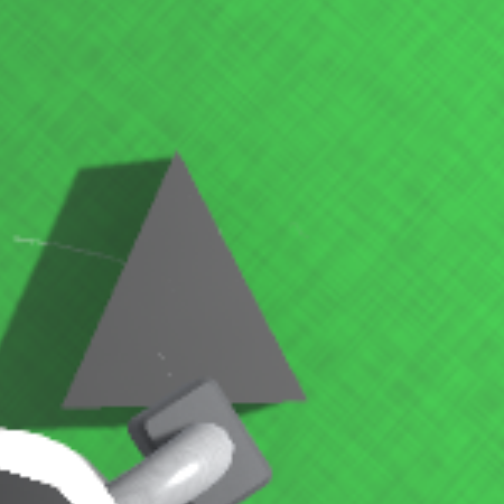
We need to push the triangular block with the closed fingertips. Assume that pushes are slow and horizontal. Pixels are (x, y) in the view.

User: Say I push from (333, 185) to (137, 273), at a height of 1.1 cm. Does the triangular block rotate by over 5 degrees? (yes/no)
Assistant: yes
